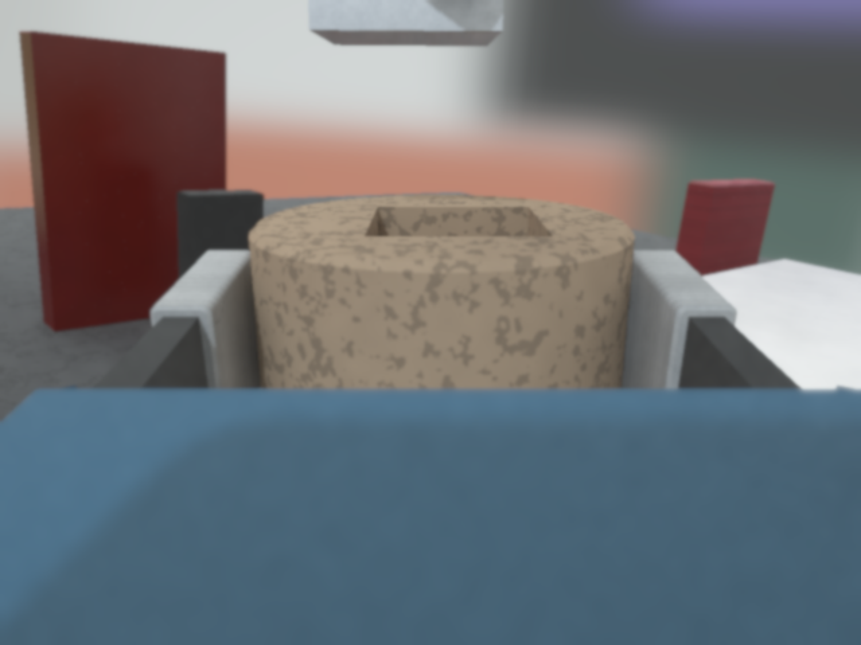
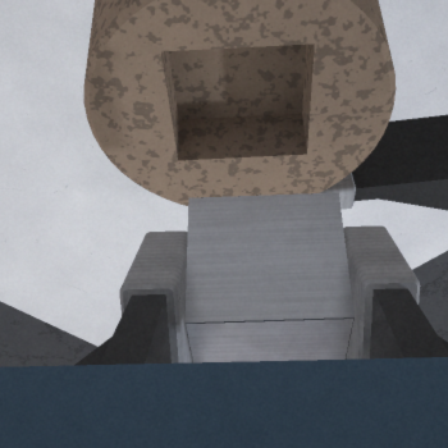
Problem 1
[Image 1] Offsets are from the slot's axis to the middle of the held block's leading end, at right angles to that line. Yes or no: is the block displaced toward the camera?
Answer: Yes
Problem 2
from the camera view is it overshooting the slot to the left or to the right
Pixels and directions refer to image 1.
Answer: to the left
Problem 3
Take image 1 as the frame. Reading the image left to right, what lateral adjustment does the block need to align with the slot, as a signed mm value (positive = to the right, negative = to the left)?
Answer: +7.3 mm
